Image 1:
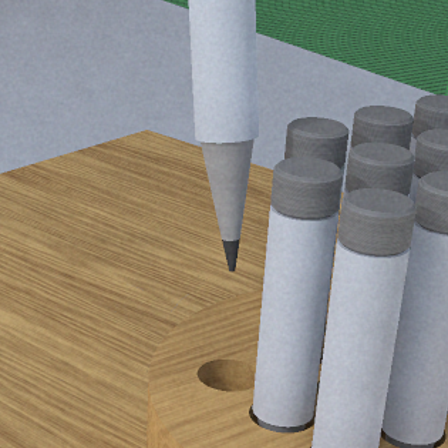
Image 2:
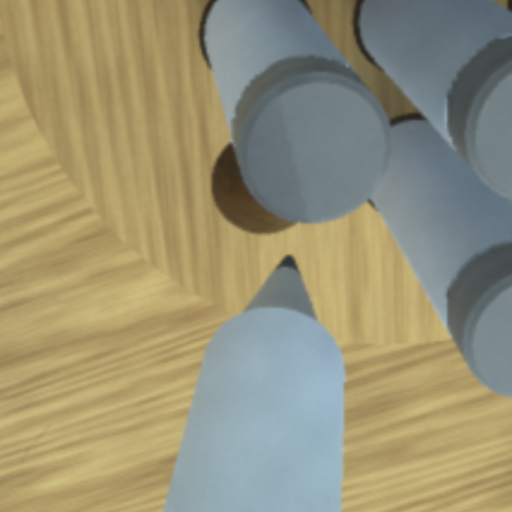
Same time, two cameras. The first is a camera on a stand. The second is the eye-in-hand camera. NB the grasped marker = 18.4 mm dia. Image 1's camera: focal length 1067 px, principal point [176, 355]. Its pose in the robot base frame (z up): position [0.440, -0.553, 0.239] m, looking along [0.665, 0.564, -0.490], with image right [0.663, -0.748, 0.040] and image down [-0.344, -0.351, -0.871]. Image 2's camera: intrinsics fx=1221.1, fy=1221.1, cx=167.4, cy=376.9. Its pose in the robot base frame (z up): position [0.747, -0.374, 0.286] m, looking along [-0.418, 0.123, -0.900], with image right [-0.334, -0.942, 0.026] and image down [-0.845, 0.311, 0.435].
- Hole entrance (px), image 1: [228, 375]
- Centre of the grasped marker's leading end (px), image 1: [232, 270]
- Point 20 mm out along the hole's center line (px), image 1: [233, 319]
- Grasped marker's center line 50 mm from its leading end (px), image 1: [225, 102]
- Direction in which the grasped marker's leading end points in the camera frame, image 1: [0.06, 0.93, 0.37]
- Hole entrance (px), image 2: [265, 182]
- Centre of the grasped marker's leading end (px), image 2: [288, 260]
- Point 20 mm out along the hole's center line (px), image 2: [277, 216]
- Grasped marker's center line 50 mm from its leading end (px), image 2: [267, 407]
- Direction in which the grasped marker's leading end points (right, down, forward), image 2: [0.14, -0.45, 0.88]
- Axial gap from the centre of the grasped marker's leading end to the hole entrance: 37.0 mm
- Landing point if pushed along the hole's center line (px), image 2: [266, 190]
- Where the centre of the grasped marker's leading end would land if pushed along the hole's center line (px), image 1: [224, 376]
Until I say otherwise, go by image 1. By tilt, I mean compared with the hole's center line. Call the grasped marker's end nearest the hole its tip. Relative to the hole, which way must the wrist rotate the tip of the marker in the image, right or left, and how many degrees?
Left, 6 degrees
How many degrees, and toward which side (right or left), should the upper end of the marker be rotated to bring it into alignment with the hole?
6° to the right
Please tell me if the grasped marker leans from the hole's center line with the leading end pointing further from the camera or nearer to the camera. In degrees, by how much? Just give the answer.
Nearer, 7°
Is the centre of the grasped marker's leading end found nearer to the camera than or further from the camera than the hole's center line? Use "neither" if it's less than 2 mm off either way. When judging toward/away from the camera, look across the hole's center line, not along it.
neither
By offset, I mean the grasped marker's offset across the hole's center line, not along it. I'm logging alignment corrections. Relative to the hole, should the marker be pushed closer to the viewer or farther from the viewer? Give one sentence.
It should be pushed farther from the viewer.
